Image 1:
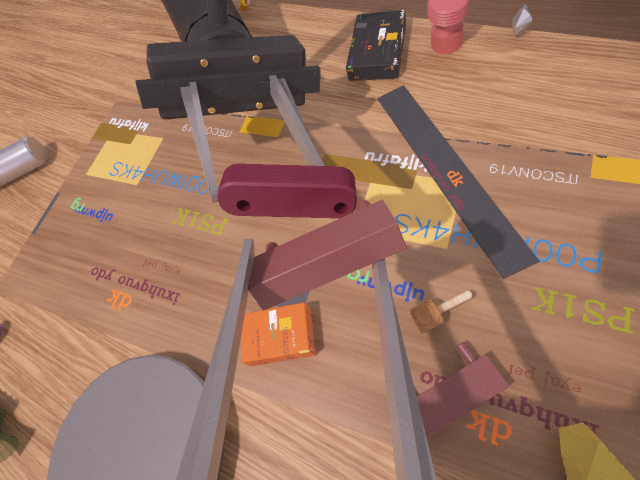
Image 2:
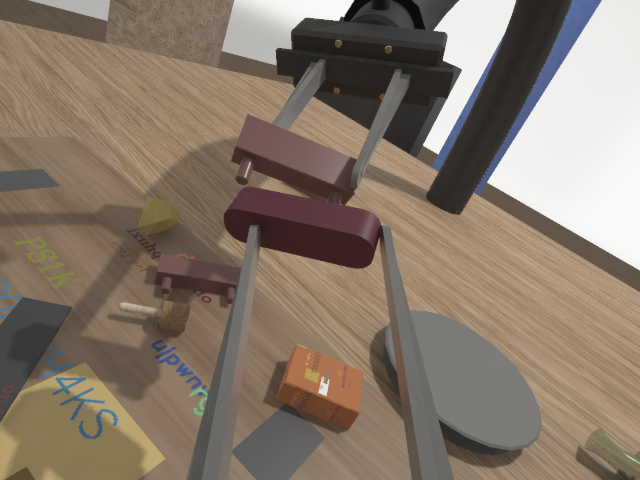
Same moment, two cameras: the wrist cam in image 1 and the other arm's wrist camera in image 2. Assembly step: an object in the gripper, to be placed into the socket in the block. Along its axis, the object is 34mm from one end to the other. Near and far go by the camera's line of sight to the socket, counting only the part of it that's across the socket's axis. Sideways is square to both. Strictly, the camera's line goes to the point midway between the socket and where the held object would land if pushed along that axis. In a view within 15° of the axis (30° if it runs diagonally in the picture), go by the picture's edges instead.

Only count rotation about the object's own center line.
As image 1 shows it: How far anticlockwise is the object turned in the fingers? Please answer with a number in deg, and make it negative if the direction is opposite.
26
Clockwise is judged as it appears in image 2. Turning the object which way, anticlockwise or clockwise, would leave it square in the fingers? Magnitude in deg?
Anticlockwise, 26°
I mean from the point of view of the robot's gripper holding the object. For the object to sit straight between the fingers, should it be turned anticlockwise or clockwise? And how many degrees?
Clockwise, 26°
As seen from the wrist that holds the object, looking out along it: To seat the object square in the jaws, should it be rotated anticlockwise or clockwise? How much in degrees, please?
Clockwise, 26°
